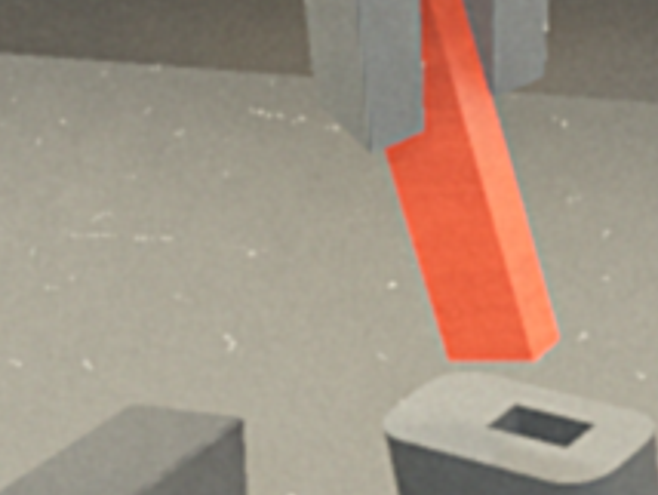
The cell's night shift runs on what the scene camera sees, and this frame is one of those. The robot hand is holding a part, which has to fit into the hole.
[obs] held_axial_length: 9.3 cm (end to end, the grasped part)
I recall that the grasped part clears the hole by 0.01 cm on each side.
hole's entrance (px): (540, 425)
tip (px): (503, 349)
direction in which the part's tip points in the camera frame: [0.25, 0.87, 0.43]
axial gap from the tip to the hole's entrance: 13.1 mm
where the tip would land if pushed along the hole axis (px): (517, 428)
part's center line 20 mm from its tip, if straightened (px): (480, 224)
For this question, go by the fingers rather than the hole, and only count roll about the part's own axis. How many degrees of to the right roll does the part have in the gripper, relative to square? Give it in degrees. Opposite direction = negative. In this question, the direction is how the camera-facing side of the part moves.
26
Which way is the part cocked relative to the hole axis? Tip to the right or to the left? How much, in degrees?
right, 6°
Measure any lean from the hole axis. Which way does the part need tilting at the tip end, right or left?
Left
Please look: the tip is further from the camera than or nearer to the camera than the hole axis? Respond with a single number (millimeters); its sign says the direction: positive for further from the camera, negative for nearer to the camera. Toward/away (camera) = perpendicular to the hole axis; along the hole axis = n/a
0.4
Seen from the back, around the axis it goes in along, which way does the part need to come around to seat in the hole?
Clockwise
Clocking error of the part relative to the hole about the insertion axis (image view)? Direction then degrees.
CCW 8 deg
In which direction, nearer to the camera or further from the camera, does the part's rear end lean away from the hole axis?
further
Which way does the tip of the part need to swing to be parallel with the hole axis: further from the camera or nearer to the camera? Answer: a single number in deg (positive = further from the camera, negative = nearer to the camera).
6
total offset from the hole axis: 3.4 mm
